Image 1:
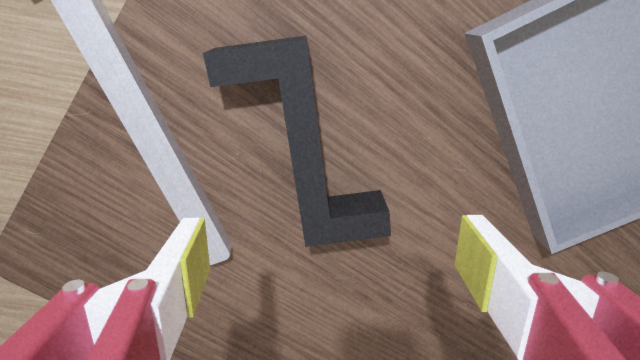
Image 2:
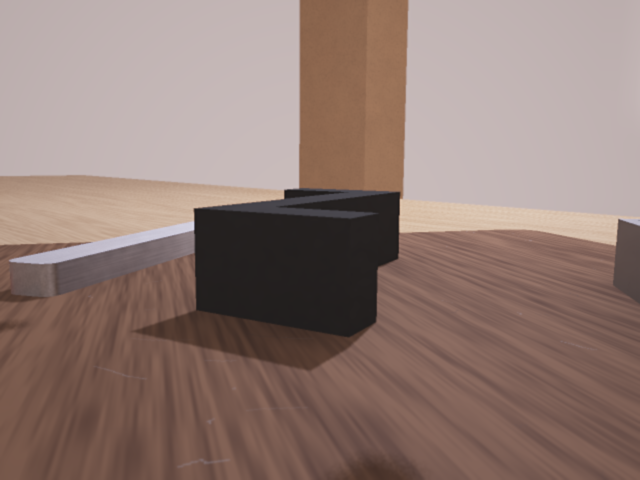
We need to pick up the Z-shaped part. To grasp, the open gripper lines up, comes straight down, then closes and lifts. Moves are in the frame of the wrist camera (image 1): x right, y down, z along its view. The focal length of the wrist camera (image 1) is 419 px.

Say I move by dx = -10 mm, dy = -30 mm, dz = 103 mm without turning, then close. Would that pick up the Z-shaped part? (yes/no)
no

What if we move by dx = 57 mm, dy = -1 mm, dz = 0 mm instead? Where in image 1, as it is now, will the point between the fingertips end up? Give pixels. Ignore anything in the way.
(500, 240)

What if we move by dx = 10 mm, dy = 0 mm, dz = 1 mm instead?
(363, 241)
